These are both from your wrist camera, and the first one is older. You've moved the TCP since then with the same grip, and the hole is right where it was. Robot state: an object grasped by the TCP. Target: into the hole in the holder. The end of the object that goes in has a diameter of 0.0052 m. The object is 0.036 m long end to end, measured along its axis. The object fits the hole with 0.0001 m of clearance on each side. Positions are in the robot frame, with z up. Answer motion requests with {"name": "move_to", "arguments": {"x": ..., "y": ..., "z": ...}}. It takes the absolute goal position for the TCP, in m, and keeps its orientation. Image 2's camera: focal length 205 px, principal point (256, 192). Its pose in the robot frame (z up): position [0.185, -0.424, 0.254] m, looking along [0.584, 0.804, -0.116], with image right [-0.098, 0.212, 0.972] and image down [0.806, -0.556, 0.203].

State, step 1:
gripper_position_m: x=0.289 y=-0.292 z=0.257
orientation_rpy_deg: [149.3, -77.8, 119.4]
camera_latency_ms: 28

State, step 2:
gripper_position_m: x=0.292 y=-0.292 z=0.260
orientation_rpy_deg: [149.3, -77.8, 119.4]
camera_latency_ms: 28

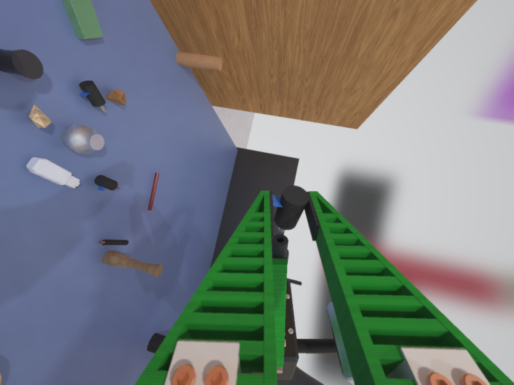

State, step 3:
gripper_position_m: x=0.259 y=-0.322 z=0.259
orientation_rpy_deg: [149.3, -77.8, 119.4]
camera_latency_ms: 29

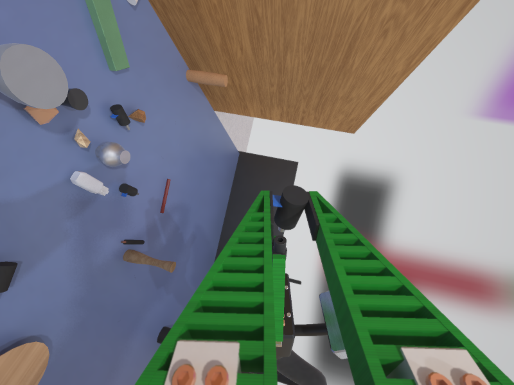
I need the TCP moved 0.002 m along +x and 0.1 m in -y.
{"name": "move_to", "arguments": {"x": 0.261, "y": -0.422, "z": 0.259}}

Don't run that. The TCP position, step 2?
x=0.292 y=-0.292 z=0.260

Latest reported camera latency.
29 ms
